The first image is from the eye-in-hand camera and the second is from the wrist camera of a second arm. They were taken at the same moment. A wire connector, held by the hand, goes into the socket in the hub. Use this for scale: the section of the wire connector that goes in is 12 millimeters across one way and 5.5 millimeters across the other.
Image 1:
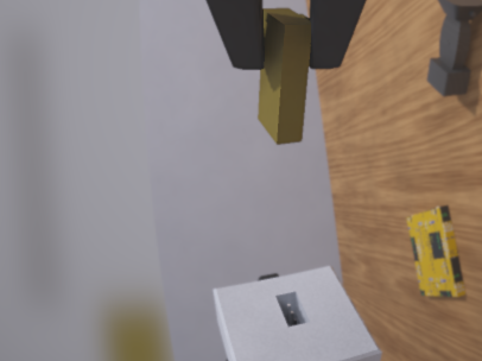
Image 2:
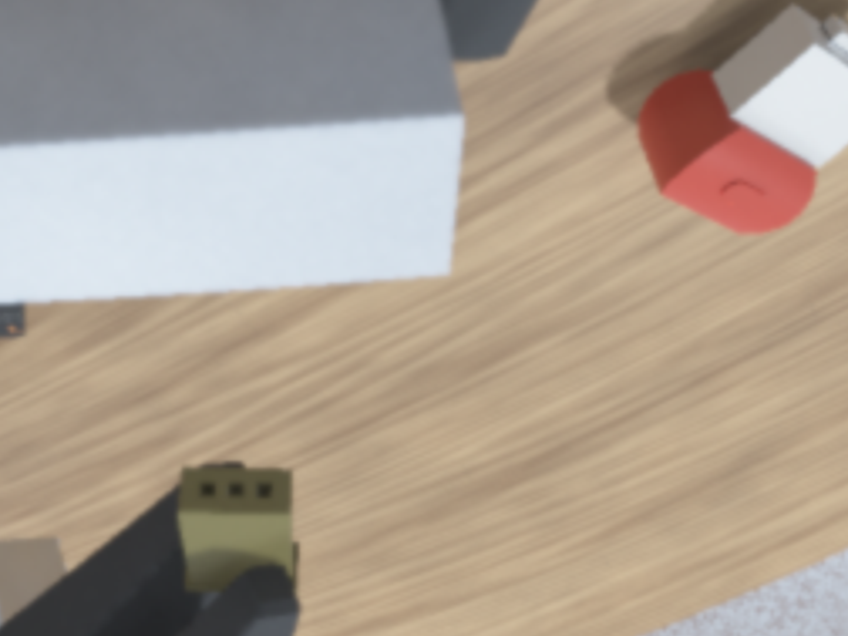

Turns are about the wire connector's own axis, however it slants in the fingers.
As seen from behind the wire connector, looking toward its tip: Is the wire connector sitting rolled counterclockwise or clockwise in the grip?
Counterclockwise

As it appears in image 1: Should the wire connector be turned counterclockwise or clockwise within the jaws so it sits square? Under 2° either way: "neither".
Clockwise

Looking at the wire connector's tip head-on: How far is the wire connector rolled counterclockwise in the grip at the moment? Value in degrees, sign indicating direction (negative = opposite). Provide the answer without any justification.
-21
